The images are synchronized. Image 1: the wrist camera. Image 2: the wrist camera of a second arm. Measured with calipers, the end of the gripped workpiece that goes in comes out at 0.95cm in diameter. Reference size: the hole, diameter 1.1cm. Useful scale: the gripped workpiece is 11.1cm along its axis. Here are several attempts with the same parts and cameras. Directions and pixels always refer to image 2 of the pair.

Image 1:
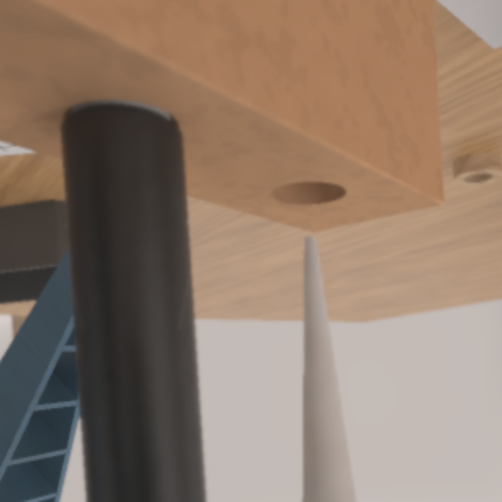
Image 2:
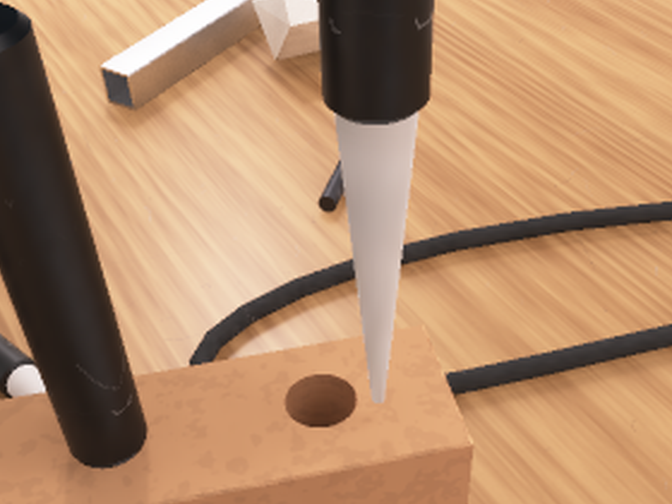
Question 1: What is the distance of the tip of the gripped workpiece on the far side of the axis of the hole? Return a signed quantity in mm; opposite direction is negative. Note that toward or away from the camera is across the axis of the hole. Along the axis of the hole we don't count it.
-4.1
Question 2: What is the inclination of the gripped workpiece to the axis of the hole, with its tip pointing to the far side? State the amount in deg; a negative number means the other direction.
-1
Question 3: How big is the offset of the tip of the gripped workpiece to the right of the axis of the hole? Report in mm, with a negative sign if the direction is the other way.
+8.5
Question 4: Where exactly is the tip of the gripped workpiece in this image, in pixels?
x=378, y=398

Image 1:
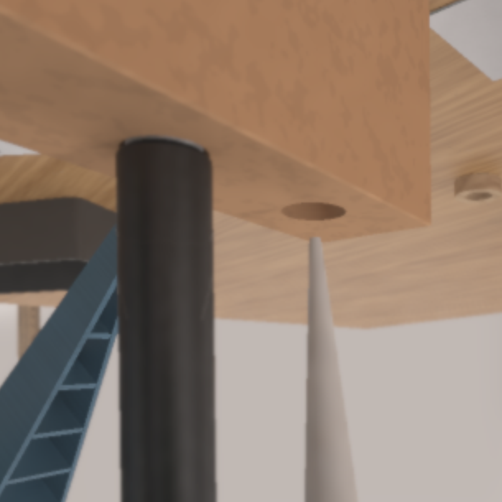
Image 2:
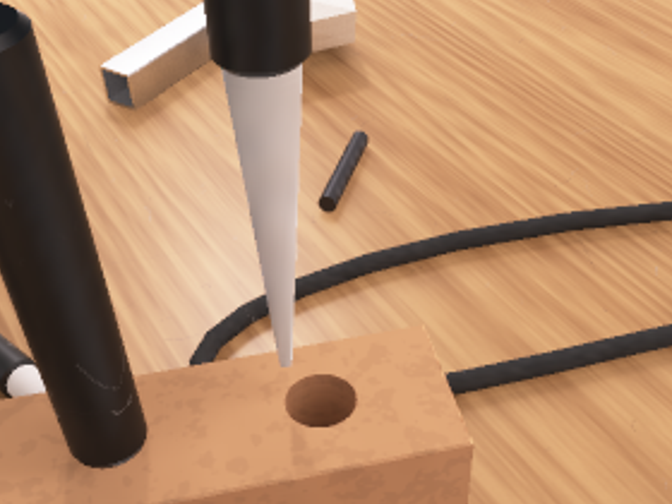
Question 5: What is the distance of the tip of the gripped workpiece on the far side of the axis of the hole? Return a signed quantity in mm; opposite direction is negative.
+2.8
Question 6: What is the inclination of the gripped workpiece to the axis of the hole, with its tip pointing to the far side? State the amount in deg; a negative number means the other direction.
-2
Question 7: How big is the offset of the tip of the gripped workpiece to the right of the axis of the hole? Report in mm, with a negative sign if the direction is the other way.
-4.7
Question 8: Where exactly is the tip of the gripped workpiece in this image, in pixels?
x=285, y=363
